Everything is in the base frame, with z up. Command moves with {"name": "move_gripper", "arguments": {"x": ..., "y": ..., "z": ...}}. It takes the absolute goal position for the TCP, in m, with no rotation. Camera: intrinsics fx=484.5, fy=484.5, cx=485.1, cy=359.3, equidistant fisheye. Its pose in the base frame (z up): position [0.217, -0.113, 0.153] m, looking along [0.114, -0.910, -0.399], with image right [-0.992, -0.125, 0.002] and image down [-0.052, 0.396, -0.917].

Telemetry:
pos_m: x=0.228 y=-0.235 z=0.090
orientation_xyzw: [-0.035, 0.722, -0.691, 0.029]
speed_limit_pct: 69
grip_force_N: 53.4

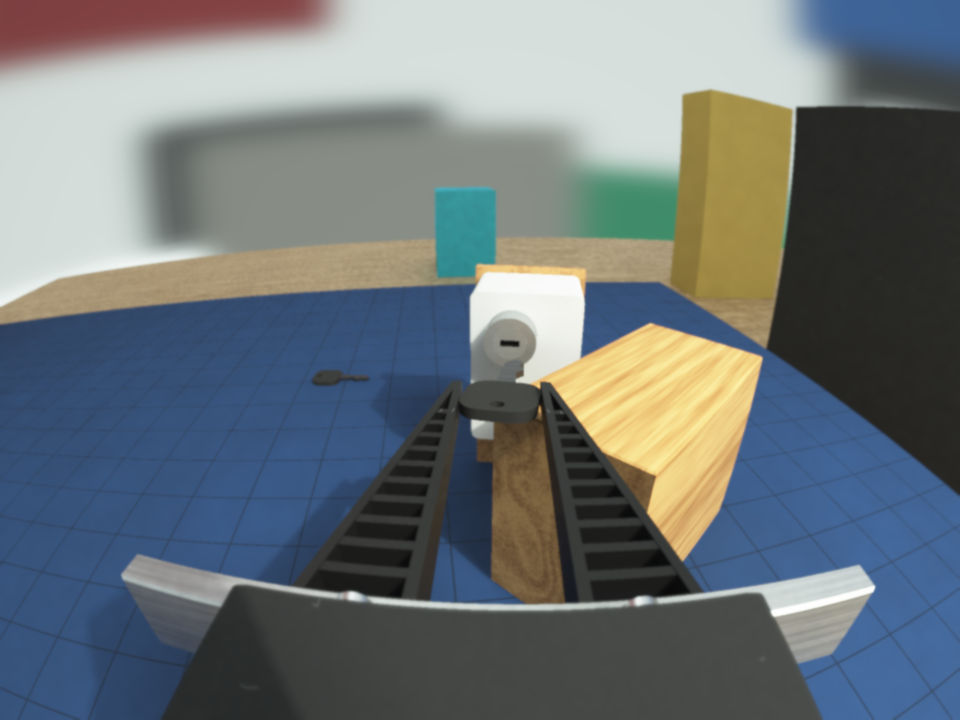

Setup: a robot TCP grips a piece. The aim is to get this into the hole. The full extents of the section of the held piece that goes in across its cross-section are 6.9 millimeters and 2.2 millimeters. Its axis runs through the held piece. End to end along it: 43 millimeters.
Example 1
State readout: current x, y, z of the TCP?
x=0.228 y=-0.235 z=0.090
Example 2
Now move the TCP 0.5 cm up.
{"name": "move_gripper", "arguments": {"x": 0.228, "y": -0.235, "z": 0.095}}
